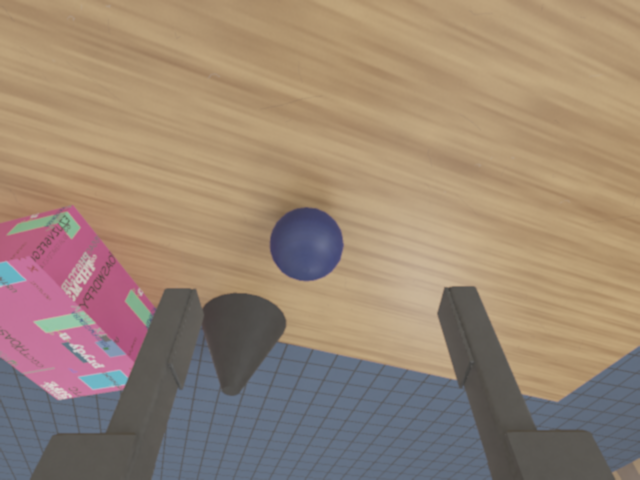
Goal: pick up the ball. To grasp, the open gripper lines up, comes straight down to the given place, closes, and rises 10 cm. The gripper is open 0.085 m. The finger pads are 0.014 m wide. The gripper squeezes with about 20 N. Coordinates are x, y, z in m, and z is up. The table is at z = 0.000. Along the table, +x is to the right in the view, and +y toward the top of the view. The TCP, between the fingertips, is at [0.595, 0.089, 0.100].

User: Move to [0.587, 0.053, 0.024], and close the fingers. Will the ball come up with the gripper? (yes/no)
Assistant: yes
